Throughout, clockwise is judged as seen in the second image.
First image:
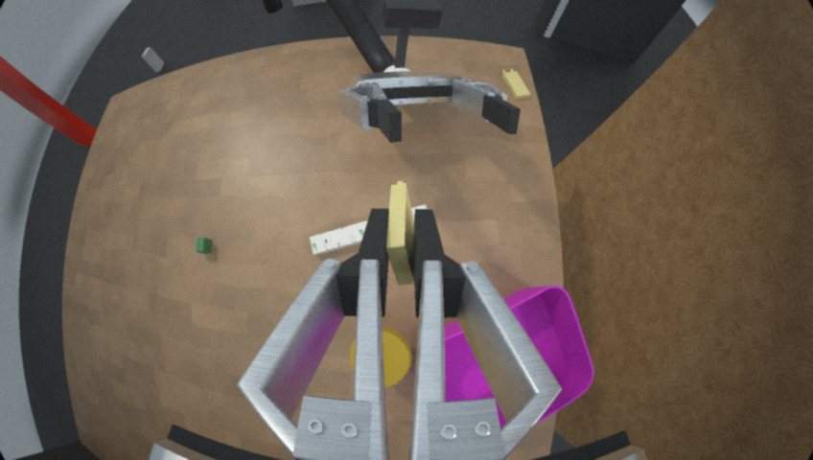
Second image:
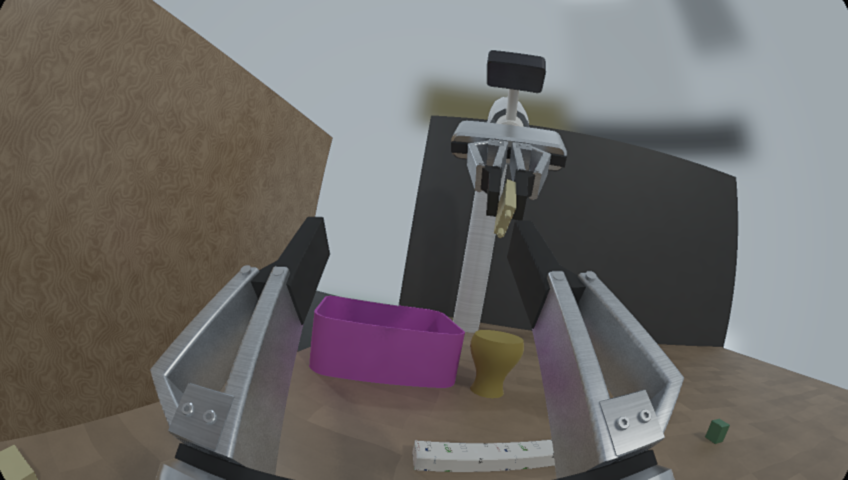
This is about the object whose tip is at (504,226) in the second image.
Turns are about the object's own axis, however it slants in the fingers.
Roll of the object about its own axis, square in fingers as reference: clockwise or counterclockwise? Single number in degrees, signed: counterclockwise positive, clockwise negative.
-12.1
